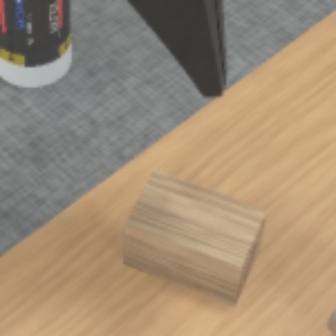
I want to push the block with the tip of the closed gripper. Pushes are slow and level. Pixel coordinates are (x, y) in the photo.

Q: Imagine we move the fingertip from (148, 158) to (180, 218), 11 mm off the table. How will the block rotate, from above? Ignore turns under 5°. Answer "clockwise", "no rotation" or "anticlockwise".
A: anticlockwise
